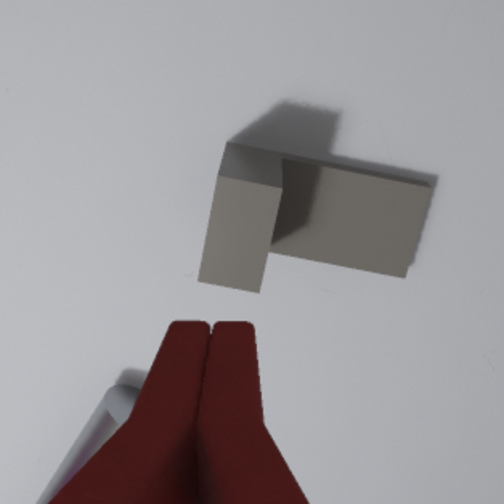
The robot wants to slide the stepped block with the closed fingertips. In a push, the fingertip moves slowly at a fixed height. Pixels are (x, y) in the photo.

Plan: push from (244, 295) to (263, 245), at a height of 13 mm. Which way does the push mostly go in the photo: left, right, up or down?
up

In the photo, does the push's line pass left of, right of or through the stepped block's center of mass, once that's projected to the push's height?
Through it

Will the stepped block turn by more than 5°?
No.
